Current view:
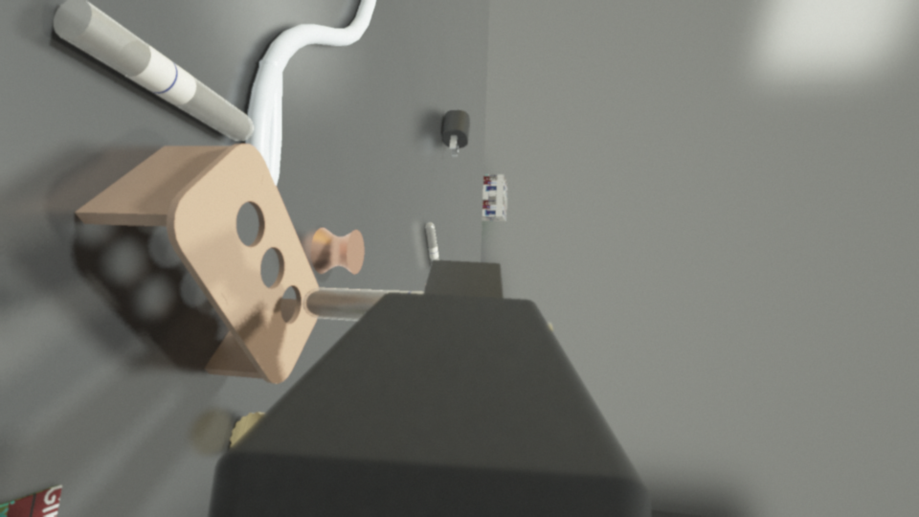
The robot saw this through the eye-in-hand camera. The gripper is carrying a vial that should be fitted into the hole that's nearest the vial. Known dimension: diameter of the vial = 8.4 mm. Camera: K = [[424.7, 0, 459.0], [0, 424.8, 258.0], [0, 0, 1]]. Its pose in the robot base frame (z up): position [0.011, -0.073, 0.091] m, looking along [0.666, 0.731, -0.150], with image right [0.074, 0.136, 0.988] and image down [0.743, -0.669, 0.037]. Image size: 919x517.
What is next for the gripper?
Swing the vial's rear end 9 deg away from the camera, pivoting on its tip. Shift the vial 5.0 mm away from the camera. Then slide it straight in.

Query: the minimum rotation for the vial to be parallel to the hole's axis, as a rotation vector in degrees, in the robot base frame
[-6, 7, 0]

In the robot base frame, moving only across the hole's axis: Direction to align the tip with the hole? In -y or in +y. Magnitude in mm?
2.5 mm +y

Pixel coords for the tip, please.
[306, 302]

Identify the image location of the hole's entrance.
[291, 304]

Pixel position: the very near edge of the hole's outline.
[280, 304]

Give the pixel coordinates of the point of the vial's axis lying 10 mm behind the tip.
[337, 303]

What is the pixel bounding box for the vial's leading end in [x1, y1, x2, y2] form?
[301, 295, 310, 309]

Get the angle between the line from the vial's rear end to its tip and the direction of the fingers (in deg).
77

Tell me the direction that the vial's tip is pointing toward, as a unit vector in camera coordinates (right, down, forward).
[-0.95, -0.01, 0.30]

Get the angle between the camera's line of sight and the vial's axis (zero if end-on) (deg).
53

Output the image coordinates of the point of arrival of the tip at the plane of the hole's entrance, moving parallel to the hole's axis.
[282, 300]
